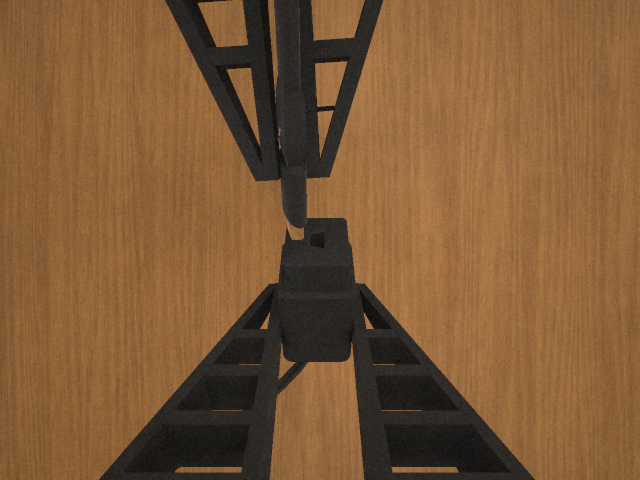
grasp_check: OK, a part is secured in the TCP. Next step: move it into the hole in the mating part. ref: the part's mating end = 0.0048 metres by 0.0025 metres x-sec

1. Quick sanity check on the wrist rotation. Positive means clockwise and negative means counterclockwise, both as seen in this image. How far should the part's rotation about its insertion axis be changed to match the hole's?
15°
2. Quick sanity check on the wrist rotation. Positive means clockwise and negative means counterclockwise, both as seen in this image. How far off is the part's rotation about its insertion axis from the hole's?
-15°
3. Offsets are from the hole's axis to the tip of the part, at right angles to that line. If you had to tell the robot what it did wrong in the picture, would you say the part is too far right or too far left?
I'd say it's too far left.
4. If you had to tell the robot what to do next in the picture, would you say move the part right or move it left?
I'd say move it right.
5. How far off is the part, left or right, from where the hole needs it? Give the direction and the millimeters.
4.4 mm left
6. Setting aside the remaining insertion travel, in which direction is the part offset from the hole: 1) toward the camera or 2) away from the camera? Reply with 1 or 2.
1
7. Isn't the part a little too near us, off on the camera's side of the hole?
Yes
